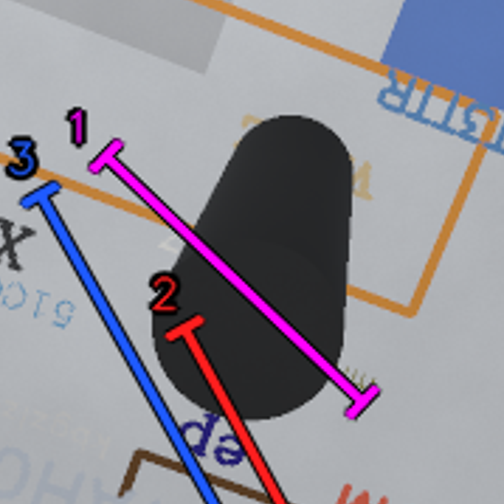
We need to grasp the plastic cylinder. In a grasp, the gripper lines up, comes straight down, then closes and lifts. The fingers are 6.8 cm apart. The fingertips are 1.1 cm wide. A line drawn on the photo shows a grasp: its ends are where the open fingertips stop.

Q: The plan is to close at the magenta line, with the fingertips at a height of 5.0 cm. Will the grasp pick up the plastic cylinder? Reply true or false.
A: true
